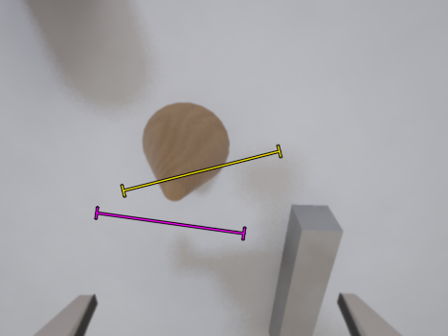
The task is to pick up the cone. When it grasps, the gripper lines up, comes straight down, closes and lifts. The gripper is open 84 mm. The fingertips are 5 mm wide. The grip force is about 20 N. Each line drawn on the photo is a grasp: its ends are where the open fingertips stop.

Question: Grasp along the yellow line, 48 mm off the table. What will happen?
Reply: It's held firmly, and lifts cleanly.
